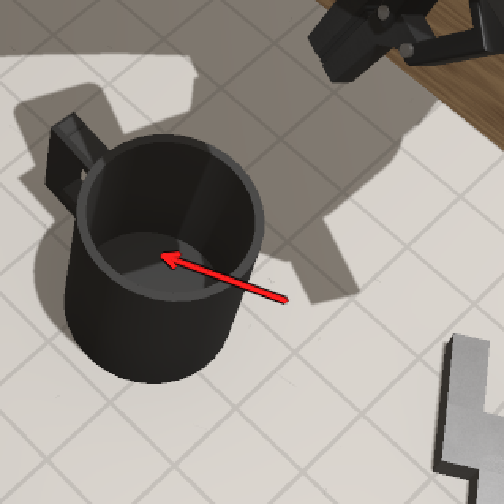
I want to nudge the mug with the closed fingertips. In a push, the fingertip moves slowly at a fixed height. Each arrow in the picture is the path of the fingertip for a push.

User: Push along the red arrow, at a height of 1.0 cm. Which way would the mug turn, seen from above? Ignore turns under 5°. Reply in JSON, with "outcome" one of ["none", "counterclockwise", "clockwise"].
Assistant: {"outcome": "counterclockwise"}
